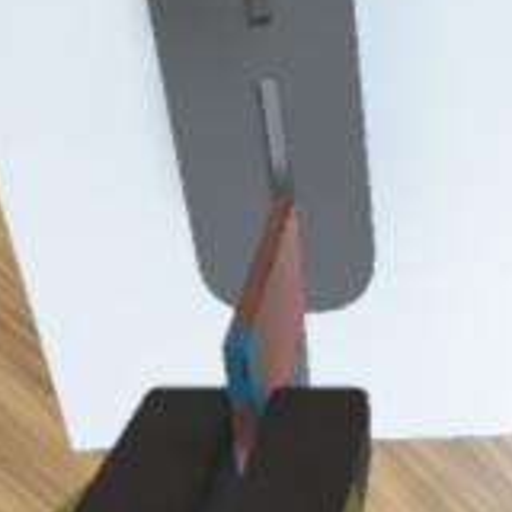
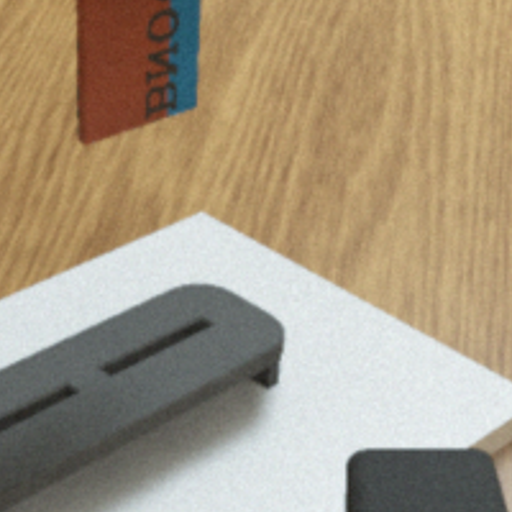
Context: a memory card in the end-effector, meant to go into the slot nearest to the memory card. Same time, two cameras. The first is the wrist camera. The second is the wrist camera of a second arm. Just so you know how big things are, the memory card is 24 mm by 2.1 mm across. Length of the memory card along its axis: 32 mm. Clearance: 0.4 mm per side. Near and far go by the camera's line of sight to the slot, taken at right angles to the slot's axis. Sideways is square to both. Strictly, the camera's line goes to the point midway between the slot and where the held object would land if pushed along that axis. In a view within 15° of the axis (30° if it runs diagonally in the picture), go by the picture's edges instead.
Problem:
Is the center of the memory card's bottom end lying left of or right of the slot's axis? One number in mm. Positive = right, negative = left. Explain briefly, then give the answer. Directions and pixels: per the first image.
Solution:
Leading end at (294, 300), slot at (277, 168)
Gap along the axis ≈ 39.9 mm
Pushed straight in, it lands at (327, 174)
Its miss has a component of 49.3 px right
Scale that way ≈ 7.08 px/mm
Offset = 49.3 / 7.08 = 7.0 mm
Answer: 7.0
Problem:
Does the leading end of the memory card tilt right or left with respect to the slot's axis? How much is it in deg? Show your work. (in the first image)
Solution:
Leading end at (294, 300)
20 mm back along its center line: (269, 395)
If it were straight, that would be at (269, 395)
The difference has a component of 0.0 px left
At about 10.6 px/mm, that's 0.0 / 10.6 = 0.0 mm
Its tail end leans asin(0.0 / 20) = 0° that way
Answer: 0°
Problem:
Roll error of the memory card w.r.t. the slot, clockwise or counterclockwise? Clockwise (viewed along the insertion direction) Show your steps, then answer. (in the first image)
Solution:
Across its leading end, its midline runs from (285, 300) to (304, 299)
Matched to the slot, that would run from (285, 300) to (303, 299)
So it's rolled about 2° clockwise
Answer: Clockwise
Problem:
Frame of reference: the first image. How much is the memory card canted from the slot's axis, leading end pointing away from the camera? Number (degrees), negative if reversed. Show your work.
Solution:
If it were straight, the memory card would be seen about 28° from end-on
It's seen about 28° from end-on
Its tail end leans 28 - 28 = 0°
Answer: 0
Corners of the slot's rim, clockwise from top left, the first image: (255, 81), (276, 80), (298, 247), (279, 248)
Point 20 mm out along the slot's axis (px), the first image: (257, 222)
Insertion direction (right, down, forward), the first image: [0.00, -0.55, 0.83]
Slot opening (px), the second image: (157, 345)
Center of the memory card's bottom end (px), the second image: (138, 124)
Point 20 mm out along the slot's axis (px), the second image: (159, 248)
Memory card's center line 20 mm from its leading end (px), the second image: (140, 7)
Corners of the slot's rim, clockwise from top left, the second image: (100, 367), (200, 317), (211, 323), (111, 374)
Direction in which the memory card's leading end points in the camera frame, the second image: [-0.08, 0.77, 0.63]
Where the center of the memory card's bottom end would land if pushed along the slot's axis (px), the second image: (135, 326)
